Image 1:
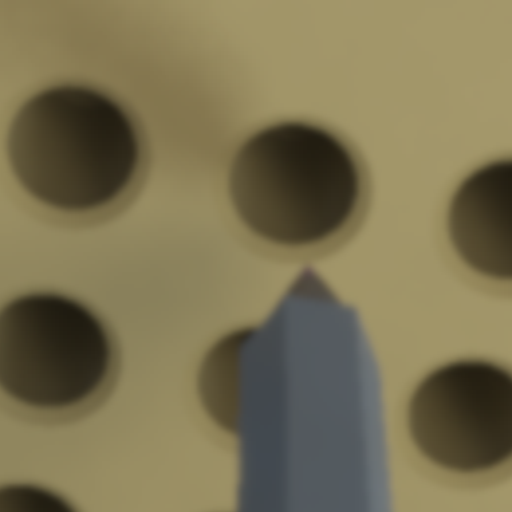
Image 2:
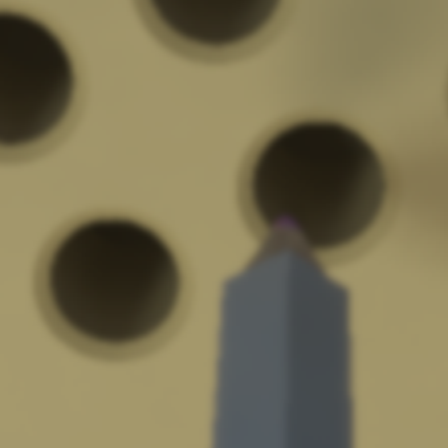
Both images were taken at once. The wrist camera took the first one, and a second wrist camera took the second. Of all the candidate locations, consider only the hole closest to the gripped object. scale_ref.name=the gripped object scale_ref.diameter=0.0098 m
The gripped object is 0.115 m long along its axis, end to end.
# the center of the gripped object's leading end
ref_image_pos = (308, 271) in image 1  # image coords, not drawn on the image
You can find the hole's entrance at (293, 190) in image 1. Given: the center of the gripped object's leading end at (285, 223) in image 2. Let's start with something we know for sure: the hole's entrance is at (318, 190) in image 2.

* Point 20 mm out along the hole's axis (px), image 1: (289, 293)
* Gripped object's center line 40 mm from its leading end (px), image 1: (314, 491)
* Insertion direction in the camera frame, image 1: [0.00, -0.53, 0.85]
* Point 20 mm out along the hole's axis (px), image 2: (314, 276)
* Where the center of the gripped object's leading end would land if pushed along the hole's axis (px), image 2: (288, 177)
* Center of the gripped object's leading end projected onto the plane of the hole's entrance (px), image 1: (309, 215)
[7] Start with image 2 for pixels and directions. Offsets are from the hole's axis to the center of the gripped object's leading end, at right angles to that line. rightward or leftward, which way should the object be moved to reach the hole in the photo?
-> rightward
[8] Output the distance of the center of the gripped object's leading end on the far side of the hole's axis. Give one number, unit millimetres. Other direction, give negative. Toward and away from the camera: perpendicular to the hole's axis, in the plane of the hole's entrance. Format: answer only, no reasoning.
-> -0.8
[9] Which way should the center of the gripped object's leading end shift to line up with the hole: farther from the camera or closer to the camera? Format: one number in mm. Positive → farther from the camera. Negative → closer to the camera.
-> 0.8
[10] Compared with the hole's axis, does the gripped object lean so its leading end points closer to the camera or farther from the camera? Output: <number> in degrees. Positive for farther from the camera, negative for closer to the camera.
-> -3.3
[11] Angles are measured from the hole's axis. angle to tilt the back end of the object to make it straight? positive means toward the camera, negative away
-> +3.3°
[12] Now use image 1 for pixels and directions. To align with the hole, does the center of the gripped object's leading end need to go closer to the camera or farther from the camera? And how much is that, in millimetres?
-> Closer, 2.0 mm
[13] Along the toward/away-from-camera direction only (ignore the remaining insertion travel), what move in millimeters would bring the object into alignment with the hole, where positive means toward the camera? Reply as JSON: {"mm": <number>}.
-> {"mm": 2.0}
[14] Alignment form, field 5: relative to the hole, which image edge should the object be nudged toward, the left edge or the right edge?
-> Left edge
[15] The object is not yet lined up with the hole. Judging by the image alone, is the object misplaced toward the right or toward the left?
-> Toward the right
